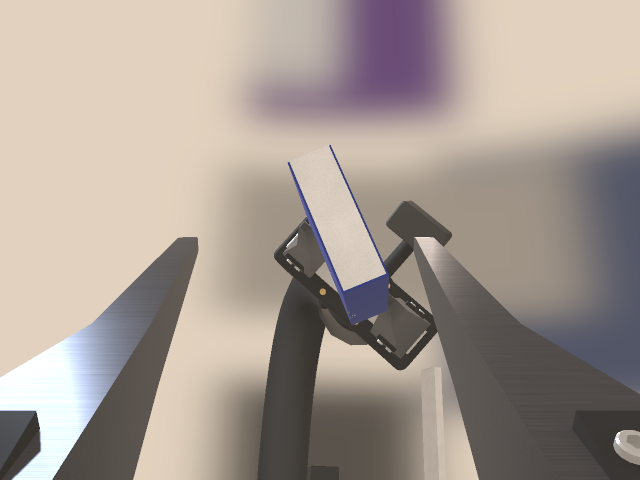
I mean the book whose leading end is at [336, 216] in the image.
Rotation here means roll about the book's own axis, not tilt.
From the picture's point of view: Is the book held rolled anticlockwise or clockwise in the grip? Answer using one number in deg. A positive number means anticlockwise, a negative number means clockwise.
-26

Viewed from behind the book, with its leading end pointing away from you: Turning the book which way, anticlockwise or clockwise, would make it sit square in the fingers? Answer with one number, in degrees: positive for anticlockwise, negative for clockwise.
-26

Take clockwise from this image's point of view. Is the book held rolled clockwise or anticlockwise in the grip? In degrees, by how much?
Clockwise, 26°
